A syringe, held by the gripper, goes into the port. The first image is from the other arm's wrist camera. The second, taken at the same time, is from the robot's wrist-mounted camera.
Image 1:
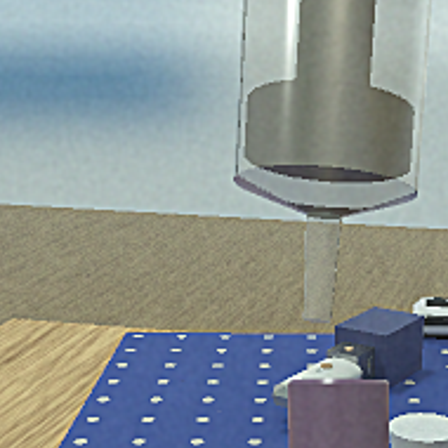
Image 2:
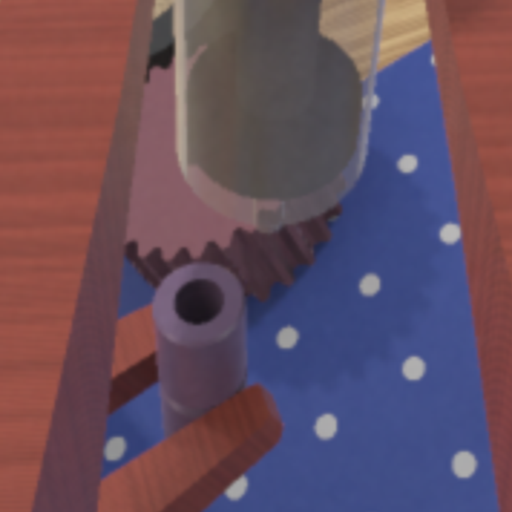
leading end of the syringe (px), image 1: (317, 320)
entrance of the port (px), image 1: (338, 379)
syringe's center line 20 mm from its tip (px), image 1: (329, 140)
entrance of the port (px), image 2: (199, 301)
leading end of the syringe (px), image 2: (268, 221)
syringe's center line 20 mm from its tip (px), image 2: (274, 110)
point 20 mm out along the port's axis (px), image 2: (192, 186)
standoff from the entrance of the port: 6.7 mm
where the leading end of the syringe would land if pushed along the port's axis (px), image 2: (268, 257)
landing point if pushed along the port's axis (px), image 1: (317, 379)

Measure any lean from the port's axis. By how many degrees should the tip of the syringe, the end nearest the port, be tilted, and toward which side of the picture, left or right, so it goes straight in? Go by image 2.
2° to the right

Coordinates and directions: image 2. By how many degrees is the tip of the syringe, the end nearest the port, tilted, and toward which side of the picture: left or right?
2° to the left

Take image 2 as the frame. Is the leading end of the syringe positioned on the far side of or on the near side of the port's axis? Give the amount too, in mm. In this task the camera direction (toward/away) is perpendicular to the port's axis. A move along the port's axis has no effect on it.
5.1 mm to the far side

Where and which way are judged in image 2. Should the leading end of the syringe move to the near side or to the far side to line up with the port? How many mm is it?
5.1 mm to the near side

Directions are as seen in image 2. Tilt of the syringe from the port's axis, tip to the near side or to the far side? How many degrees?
4° to the far side

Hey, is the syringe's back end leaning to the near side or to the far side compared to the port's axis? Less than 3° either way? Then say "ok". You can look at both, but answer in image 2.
near side

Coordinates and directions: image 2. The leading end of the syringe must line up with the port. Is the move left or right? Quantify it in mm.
8.3 mm left

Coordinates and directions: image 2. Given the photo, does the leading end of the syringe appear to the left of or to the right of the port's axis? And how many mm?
8.3 mm right
